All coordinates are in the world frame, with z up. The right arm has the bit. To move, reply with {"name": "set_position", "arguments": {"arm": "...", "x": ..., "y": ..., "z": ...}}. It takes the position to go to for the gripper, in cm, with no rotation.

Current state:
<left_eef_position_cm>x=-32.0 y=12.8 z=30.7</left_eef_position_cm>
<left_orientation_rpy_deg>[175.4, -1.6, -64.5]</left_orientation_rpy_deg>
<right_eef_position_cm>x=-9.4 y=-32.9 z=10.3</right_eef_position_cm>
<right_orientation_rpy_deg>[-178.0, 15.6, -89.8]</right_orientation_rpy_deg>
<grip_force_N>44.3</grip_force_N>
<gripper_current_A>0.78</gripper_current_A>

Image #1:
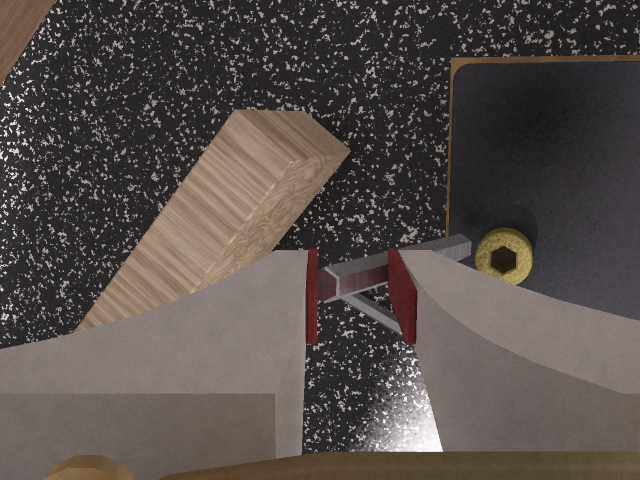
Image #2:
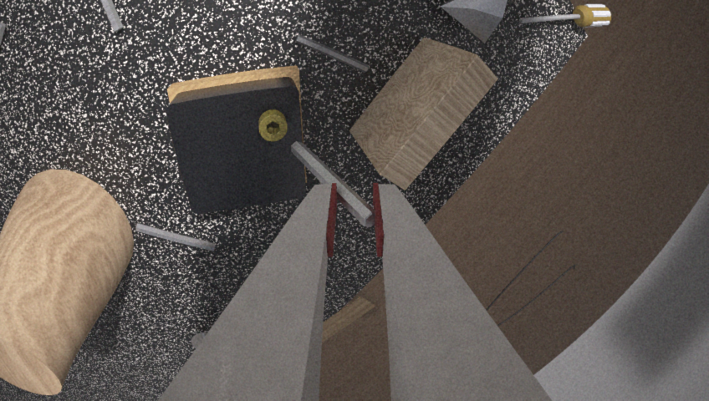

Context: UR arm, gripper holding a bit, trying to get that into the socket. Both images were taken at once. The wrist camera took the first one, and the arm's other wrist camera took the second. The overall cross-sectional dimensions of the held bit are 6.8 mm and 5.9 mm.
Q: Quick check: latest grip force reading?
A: 44.3 N

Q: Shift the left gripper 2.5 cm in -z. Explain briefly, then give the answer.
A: Now at x=-32.0 y=12.8 z=30.7
Move by x=0.0 y=0.0 z=-2.5
x: -32.0 + 0.0 = -32.0
y: 12.8 + 0.0 = 12.8
z: 30.7 - 2.5 = 28.2
So: {"name": "set_position", "arguments": {"arm": "left", "x": -32.0, "y": 12.8, "z": 28.2}}
